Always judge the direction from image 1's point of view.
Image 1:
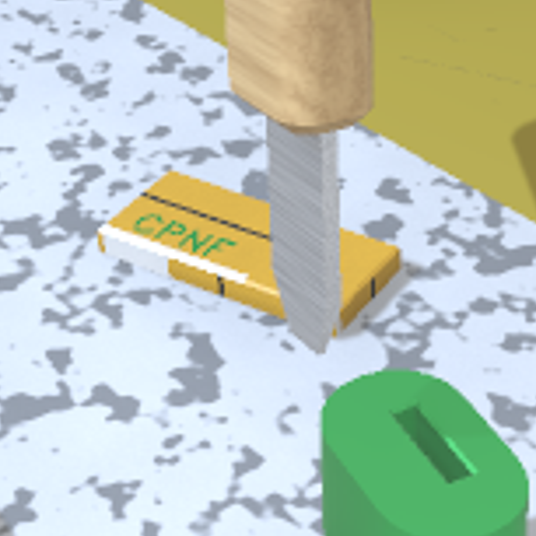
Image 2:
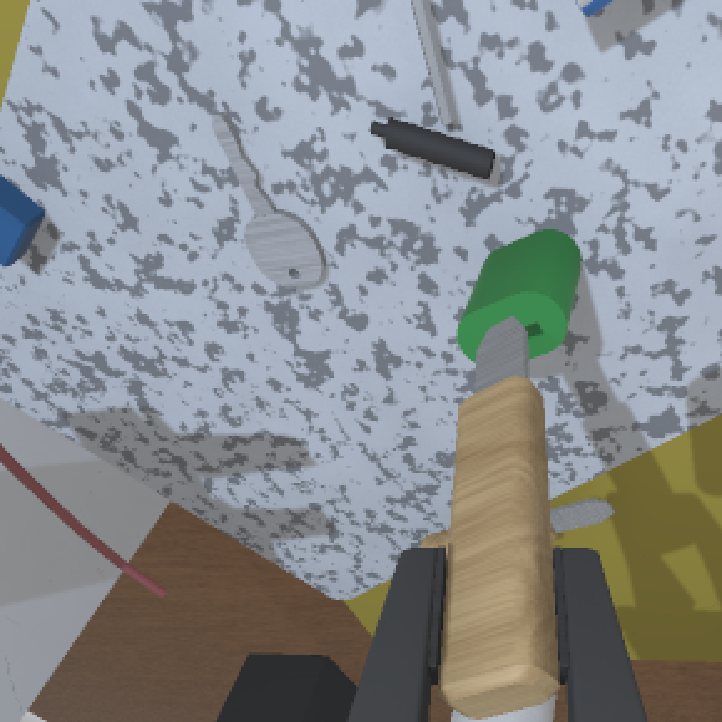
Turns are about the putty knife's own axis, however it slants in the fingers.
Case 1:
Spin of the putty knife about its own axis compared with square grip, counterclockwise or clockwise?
counterclockwise
